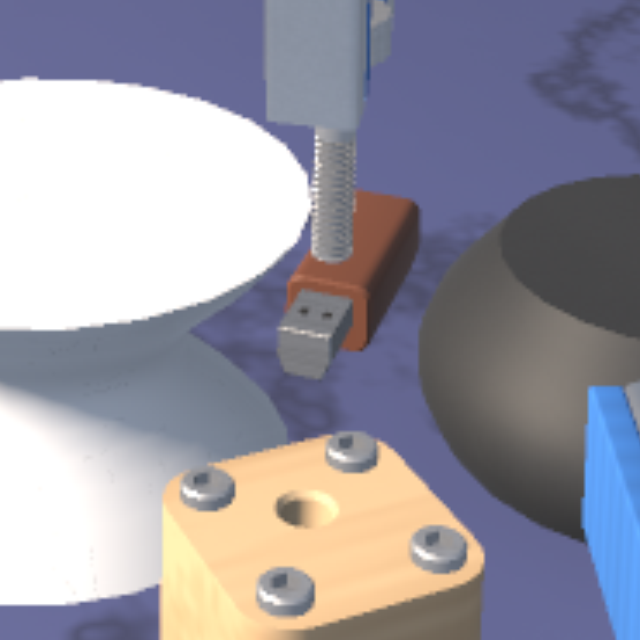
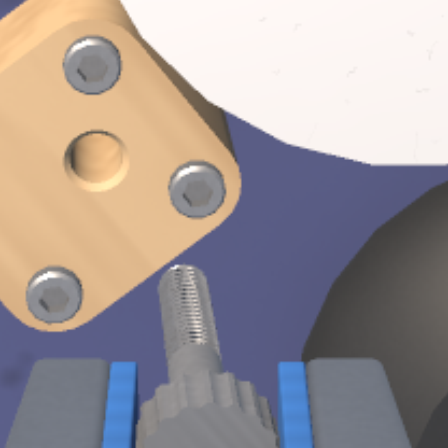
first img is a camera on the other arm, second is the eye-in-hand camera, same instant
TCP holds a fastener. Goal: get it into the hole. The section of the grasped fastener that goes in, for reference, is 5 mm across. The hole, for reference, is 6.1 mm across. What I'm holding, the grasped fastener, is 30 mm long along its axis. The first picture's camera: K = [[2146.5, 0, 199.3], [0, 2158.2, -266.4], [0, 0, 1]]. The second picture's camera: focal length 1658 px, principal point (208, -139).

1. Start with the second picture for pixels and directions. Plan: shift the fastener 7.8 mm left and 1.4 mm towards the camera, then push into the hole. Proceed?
Yes. It's already straight, so go ahead.
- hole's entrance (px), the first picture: (306, 508)
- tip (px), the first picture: (331, 253)
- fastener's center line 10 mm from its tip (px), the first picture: (334, 174)
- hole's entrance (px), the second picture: (96, 161)
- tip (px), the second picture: (183, 286)
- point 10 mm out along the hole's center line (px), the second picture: (98, 198)
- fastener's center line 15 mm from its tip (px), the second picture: (195, 367)
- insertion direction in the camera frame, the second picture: [-0.08, -0.23, 0.97]
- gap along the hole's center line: 28.8 mm
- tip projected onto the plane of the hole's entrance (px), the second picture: (165, 164)
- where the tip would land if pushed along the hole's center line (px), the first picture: (324, 471)

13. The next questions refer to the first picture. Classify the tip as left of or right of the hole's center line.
right
